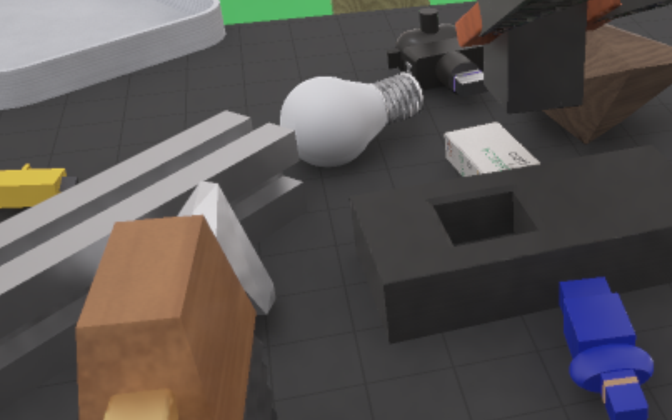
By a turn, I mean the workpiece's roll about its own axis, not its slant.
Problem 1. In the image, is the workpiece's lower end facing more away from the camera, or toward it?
Away

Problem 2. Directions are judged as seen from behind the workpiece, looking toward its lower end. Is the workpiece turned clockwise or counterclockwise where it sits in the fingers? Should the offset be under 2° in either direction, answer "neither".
neither
